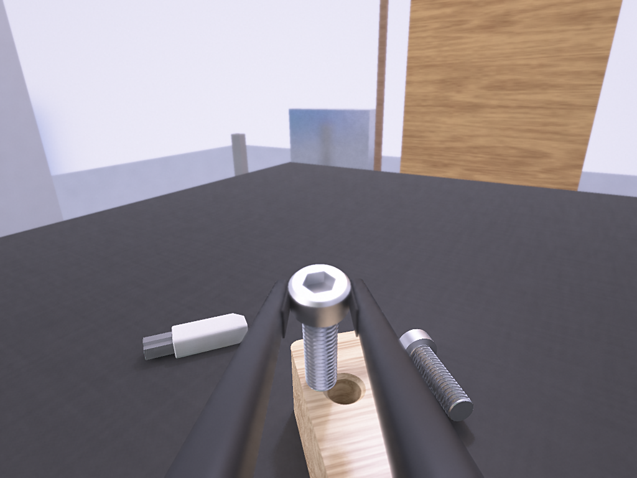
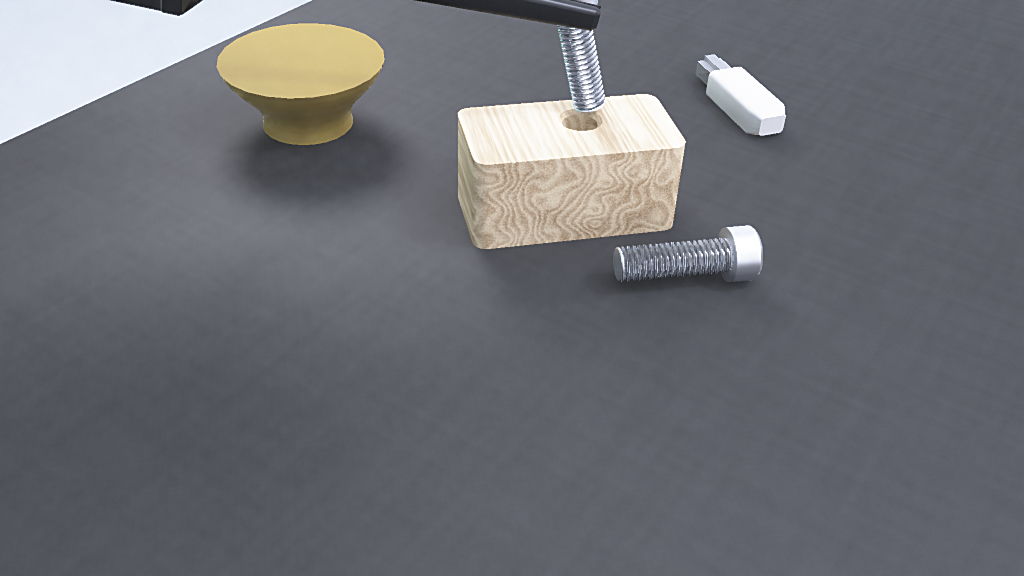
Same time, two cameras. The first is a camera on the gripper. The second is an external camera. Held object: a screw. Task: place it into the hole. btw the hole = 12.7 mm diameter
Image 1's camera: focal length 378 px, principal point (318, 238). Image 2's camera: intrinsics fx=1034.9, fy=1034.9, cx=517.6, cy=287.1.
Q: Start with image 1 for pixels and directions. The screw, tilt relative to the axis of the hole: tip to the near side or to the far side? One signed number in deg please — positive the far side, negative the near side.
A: 14.0
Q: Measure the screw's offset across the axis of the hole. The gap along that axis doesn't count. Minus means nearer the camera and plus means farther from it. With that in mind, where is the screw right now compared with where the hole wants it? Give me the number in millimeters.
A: +3.3 mm
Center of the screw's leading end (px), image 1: (321, 378)
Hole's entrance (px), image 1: (344, 388)
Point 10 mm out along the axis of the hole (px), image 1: (344, 365)
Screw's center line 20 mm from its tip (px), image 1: (320, 342)
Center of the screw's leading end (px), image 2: (589, 105)
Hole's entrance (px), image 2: (580, 119)
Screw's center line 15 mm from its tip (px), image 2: (582, 67)
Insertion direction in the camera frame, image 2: [-0.03, 0.78, 0.62]
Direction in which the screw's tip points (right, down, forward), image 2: [0.21, 0.77, 0.61]
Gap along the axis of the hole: 1.5 mm
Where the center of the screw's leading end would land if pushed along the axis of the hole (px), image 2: (589, 108)
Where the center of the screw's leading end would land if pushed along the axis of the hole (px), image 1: (321, 381)
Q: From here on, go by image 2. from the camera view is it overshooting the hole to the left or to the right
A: to the right
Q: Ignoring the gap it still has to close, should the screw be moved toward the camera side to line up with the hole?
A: Yes
